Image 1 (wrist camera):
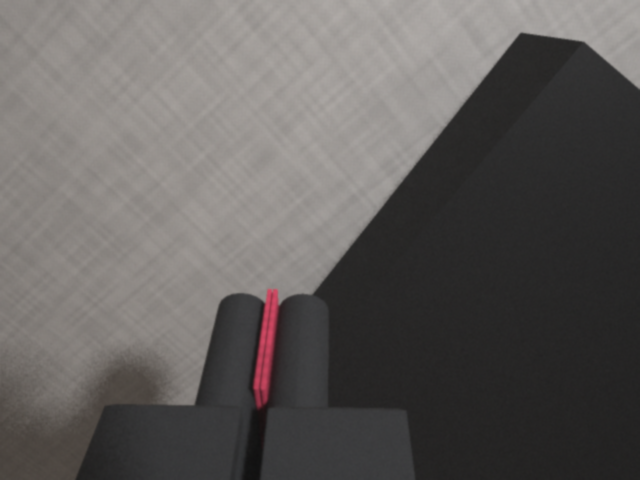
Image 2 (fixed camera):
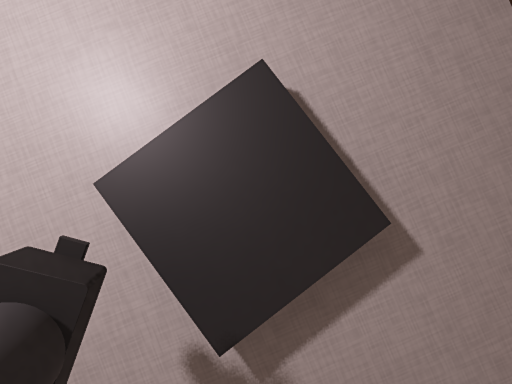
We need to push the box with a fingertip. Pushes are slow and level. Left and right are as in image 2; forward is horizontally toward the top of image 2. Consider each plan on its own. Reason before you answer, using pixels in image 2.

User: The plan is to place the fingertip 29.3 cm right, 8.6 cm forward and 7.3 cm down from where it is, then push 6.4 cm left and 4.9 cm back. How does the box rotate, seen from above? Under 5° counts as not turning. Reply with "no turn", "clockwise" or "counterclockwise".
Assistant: Center of mass: [242, 203]
Path: [399, 187] to [339, 233]
Looking along the push, its line passes 8.7 cm left of the center of mass.
Pushing on the left turns it clockwise.
Answer: clockwise

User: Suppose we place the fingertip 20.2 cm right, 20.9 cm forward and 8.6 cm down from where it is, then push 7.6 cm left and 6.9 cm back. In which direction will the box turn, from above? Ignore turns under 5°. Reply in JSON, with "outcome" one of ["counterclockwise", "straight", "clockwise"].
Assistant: Center of mass: [242, 203]
Path: [310, 78] to [242, 139]
Looking along the push, its line passes 5.3 cm right of the center of mass.
Pushing on the right turns it counterclockwise.
Answer: {"outcome": "counterclockwise"}

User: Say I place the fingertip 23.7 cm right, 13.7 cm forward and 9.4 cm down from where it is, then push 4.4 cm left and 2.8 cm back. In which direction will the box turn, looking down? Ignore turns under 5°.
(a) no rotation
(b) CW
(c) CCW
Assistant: Center of mass: [242, 203]
Path: [340, 143] to [301, 168]
Looking along the push, its line passes 0.2 cm left of the center of mass.
That leaves almost no lever to turn it.
Answer: a
